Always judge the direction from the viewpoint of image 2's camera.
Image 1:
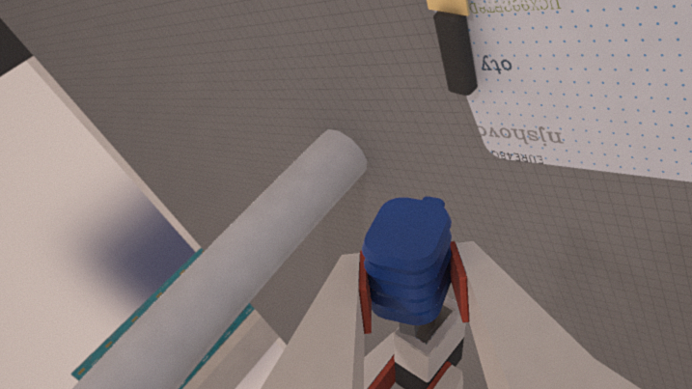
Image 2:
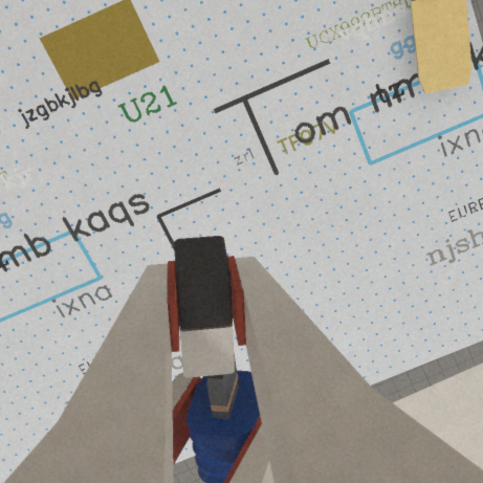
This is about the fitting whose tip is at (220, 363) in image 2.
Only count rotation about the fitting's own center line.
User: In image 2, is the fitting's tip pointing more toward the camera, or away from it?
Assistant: toward

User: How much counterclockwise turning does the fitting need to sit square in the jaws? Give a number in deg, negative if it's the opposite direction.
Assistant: -23
